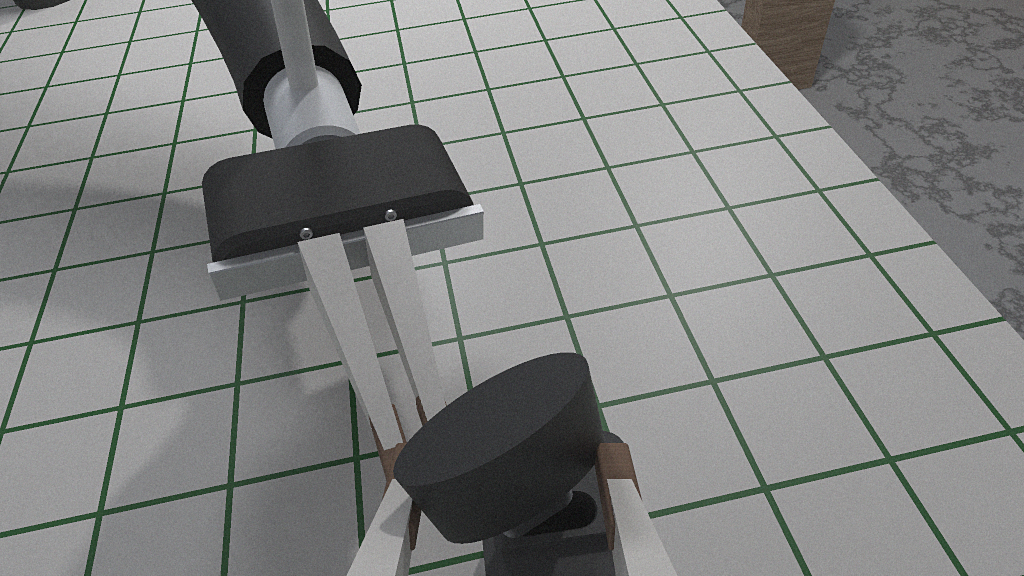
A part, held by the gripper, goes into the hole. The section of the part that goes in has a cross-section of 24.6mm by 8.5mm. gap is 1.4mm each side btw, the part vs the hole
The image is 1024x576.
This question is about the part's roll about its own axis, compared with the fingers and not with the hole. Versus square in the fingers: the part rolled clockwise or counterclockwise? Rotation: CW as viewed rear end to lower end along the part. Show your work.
Across its lower end, its midline runs from (505, 531) to (568, 489)
Square in the fingers, that would run from (500, 512) to (574, 507)
So it's rolled about 30° counterclockwise
=> counterclockwise

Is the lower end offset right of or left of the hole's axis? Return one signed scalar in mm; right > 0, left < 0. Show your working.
Lower end at (537, 510), hole at (551, 513)
Gap along the axis ≈ 2.5 mm
Pushed straight in, it lands at (537, 513)
Its miss has a component of 13.8 px left
Scale that way ≈ 3.26 px/mm
Offset = 13.8 / 3.26 = 4.2 mm
=> -4.2

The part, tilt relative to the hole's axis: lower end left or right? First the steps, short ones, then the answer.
Lower end at (537, 510)
50 mm back along its center line: (503, 439)
If it were straight, that would be at (529, 421)
The difference has a component of 26.8 px left
At about 3.98 px/mm, that's 26.8 / 3.98 = 6.7 mm
Its rear end leans asin(6.7 / 50) = 8° that way, so its lower end points right
=> right

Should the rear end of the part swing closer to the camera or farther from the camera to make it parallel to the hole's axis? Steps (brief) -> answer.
Lower end at (537, 510)
50 mm back along its center line: (503, 439)
If it were straight, that would be at (529, 421)
The difference has a component of 14.3 px closer to the camera
At about 3.46 px/mm, that's 14.3 / 3.46 = 4.1 mm
Its rear end leans asin(4.1 / 50) = 5° that way, so its lower end points farther from the camera
=> farther

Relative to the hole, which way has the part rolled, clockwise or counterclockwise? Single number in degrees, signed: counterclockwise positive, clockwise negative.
22

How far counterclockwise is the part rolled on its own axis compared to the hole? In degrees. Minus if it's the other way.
22

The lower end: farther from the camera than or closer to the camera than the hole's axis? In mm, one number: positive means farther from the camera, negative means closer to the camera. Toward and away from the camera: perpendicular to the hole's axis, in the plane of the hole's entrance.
0.2

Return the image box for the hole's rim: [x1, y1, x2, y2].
[507, 492, 595, 534]

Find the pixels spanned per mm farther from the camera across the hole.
3.1

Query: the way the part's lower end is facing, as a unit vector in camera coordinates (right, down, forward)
[0.20, 0.60, 0.78]

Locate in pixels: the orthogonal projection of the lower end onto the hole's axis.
(551, 509)
